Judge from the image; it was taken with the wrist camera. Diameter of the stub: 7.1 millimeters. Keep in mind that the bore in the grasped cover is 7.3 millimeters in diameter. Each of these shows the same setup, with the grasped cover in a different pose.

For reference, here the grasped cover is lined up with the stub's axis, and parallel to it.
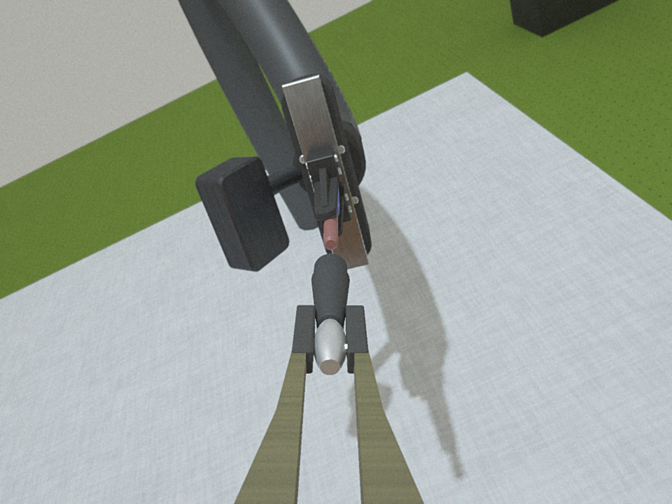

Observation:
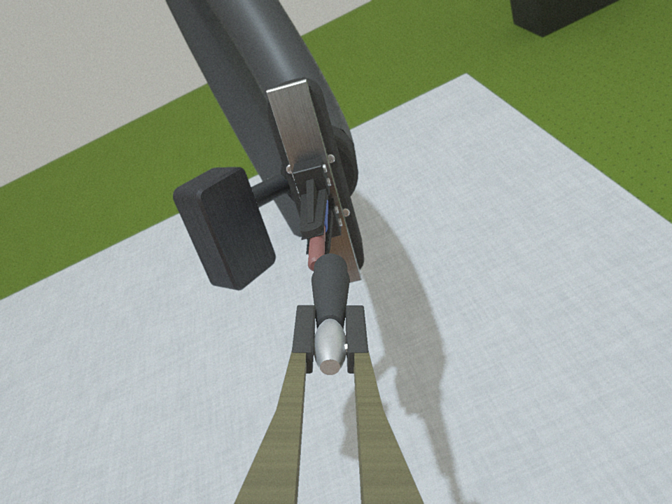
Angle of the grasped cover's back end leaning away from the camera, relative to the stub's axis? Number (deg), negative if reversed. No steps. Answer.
0
